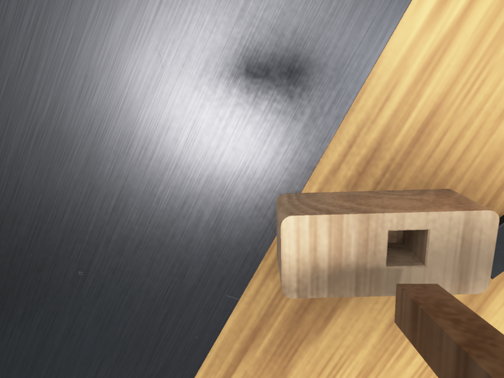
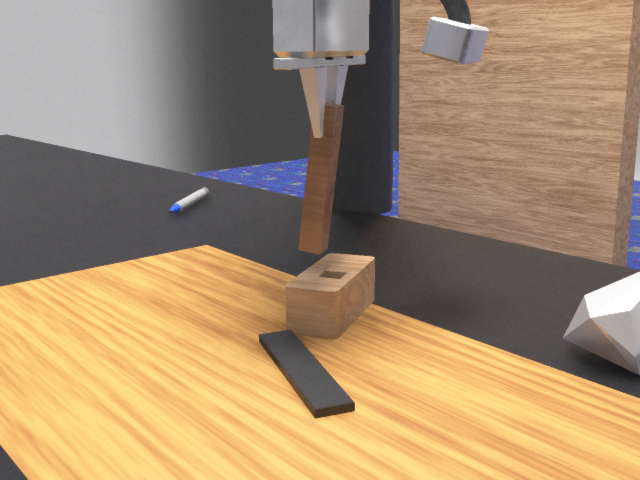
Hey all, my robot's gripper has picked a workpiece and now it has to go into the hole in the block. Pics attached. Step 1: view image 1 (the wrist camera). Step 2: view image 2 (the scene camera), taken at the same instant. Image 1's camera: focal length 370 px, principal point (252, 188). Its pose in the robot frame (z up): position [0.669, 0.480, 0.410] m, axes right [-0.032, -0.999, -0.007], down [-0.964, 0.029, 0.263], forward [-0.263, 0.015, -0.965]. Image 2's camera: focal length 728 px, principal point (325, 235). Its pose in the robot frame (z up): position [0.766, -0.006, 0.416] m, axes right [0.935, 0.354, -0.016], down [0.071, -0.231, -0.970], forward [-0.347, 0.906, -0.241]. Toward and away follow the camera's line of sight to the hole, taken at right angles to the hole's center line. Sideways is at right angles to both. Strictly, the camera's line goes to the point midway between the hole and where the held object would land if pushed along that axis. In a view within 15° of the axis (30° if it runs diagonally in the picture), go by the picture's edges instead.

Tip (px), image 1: (415, 303)
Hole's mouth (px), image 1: (407, 248)
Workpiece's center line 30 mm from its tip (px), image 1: (462, 349)
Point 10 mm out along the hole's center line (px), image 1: (418, 260)
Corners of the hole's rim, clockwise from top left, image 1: (389, 231), (428, 230), (425, 266), (386, 267)
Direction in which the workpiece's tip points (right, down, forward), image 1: [0.00, -0.13, 0.99]
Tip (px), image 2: (313, 249)
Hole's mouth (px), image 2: (332, 274)
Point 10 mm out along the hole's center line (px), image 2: (332, 259)
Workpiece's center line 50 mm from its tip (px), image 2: (321, 175)
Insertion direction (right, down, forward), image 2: [0.02, 0.97, 0.24]
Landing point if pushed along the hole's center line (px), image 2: (313, 271)
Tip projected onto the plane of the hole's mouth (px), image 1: (399, 281)
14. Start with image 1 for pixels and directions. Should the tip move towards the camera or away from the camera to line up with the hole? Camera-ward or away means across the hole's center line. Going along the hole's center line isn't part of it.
Towards
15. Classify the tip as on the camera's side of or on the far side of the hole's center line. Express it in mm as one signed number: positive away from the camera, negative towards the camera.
9.7
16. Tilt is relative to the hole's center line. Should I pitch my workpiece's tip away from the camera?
No.
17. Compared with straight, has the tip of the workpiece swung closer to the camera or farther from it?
farther
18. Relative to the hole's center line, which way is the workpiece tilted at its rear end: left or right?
Right
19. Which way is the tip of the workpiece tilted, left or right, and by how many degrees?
Left, 6 degrees
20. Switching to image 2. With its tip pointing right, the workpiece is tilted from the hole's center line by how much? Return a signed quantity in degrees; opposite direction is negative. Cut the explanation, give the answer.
-7
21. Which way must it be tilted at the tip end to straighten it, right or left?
right
